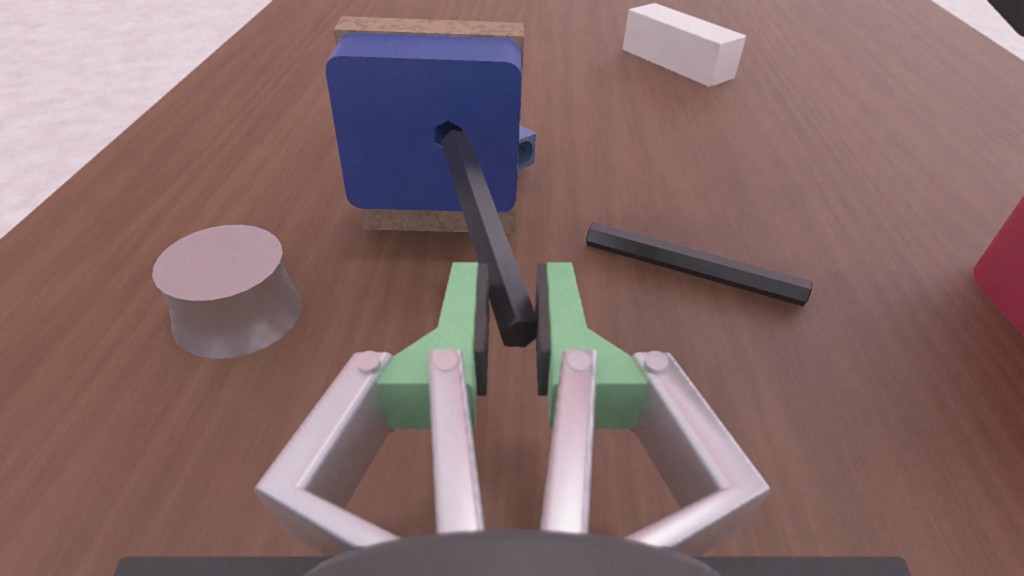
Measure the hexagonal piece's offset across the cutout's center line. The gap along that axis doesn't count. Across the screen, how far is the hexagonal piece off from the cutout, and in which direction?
2.8 mm to the right
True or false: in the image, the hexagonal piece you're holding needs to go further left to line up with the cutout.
True
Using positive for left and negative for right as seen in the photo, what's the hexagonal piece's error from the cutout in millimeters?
-2.8 mm
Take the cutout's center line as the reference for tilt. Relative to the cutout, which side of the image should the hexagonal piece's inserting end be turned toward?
Right
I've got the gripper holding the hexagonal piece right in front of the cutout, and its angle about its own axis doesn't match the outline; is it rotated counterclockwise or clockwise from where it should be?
It's rotated 14° counterclockwise from where it should be.
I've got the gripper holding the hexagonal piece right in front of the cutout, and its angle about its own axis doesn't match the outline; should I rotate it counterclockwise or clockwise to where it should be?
Rotate it 14° clockwise.
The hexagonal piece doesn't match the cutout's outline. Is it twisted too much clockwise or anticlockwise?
anticlockwise
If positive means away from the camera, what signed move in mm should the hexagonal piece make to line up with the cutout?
+4.5 mm
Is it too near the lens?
Yes
